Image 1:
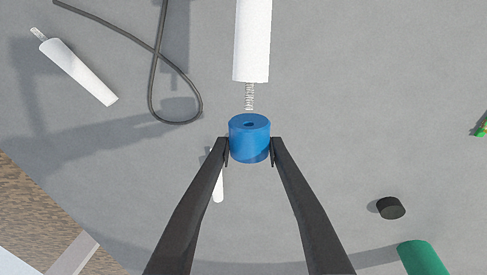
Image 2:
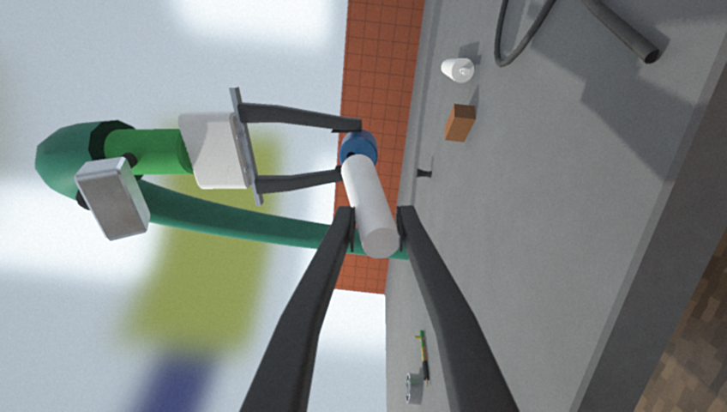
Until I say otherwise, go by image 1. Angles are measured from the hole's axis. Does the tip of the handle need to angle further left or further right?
Further right
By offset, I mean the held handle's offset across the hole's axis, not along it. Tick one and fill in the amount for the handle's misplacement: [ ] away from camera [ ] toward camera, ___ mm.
Away from camera, 4 mm
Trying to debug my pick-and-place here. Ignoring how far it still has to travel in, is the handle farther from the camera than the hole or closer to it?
Farther
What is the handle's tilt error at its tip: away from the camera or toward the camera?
The tip is off by 10° toward the camera.
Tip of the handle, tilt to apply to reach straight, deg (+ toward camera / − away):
-10°
